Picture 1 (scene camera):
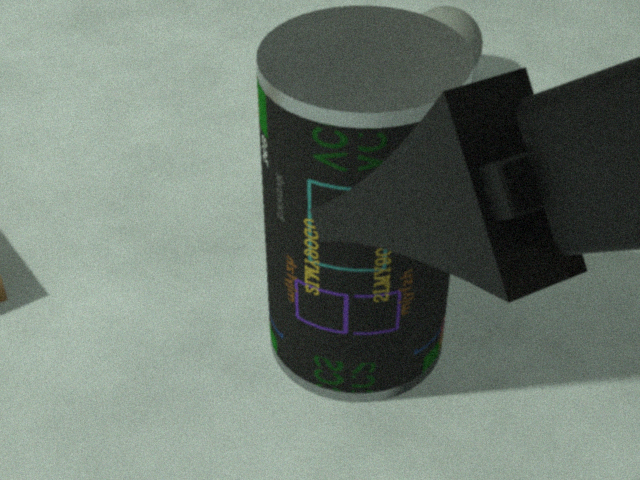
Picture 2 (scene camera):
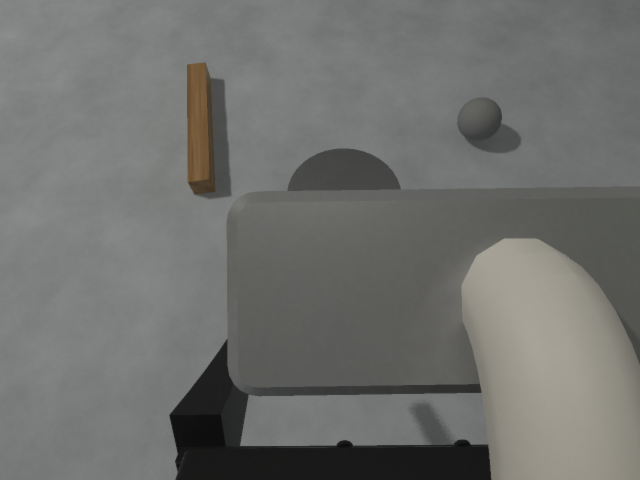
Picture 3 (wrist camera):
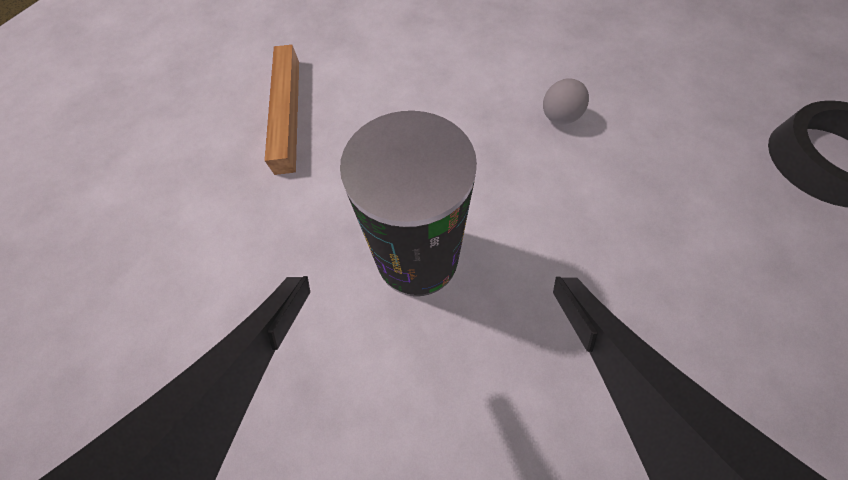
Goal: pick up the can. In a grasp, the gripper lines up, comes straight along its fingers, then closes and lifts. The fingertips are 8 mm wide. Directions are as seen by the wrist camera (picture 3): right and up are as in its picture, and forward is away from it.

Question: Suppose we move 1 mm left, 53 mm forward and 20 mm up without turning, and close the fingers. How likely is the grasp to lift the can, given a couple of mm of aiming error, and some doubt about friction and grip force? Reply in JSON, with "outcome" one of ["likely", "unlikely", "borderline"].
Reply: {"outcome": "borderline"}

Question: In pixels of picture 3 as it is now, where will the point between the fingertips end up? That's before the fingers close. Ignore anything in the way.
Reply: (427, 237)
